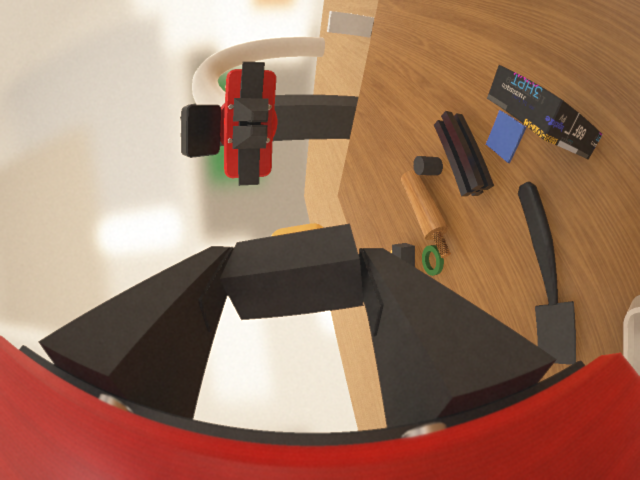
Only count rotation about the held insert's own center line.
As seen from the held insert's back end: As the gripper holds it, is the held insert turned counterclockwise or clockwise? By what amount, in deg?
Counterclockwise, 11 deg
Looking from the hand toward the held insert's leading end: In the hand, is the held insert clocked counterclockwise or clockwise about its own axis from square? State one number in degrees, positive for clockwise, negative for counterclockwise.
-11
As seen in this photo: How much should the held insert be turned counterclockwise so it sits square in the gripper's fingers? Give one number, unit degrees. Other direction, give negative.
-11
